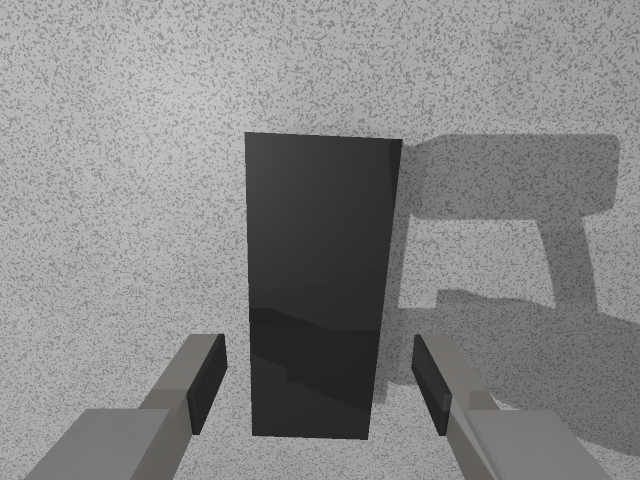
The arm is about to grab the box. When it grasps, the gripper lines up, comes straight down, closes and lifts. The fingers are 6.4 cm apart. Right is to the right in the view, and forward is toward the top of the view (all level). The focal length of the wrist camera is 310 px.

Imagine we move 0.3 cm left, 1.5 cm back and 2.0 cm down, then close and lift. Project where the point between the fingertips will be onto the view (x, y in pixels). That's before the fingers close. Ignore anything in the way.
(312, 349)

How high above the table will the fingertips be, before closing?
3.5 cm

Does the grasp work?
No

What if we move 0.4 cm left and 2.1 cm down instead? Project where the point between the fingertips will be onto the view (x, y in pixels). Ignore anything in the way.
(309, 318)

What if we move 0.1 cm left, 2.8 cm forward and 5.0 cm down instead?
(317, 233)

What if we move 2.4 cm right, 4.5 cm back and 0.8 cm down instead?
(376, 430)

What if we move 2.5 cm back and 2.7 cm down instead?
(319, 359)

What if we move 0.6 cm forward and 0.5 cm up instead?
(319, 344)

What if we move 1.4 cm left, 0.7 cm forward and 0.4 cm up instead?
(275, 340)

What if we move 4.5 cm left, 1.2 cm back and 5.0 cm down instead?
(231, 309)

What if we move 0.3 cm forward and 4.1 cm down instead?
(319, 289)
